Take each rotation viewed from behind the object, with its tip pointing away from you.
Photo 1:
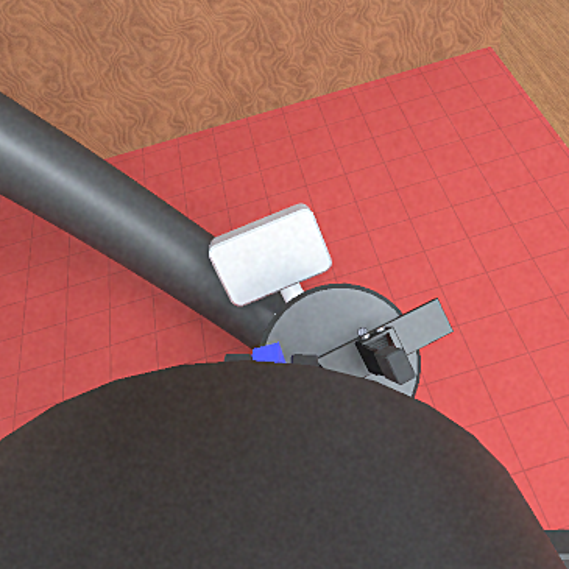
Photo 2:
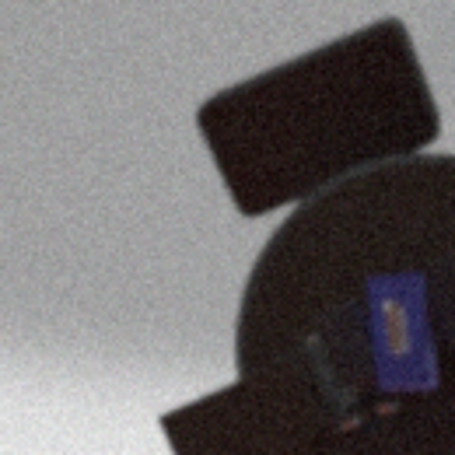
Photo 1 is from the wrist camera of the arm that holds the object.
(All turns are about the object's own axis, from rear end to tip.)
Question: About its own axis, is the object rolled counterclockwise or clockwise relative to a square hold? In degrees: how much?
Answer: 17° counterclockwise
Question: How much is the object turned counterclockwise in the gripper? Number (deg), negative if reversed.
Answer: +17
